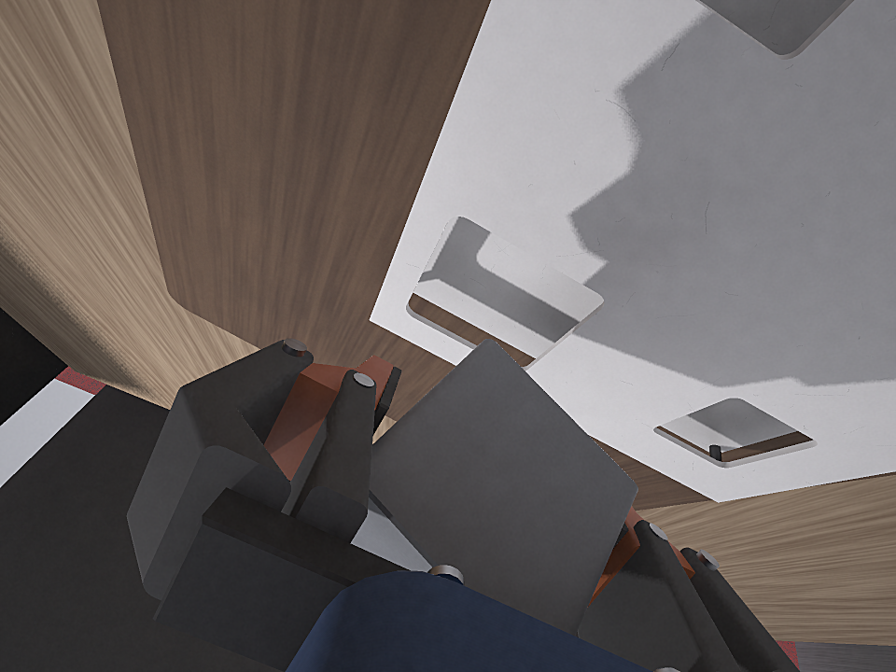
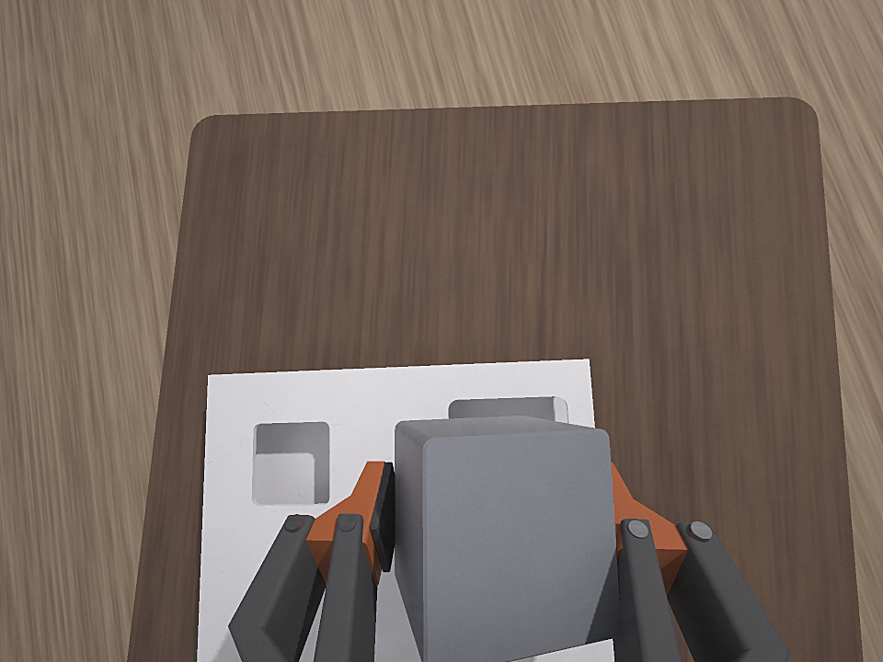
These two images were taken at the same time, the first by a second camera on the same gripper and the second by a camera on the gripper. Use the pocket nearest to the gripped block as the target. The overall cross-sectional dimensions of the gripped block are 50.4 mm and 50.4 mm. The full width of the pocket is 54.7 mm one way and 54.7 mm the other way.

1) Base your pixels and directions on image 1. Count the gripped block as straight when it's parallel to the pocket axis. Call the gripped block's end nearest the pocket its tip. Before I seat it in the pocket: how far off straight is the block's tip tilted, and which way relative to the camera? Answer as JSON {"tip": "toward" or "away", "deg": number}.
{"tip": "away", "deg": 7}
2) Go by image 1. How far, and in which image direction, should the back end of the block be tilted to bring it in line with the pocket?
20° to the right
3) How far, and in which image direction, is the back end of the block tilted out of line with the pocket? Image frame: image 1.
20° to the left
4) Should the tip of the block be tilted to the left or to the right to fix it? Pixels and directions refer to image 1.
The tip should be tilted to the left.
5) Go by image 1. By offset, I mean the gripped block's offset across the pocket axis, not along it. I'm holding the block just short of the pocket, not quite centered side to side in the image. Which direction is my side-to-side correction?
Leftward.
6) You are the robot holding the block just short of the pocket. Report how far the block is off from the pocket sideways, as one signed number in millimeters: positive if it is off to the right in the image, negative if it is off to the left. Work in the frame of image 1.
+18 mm
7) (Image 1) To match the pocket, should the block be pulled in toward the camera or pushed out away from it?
Pulled in
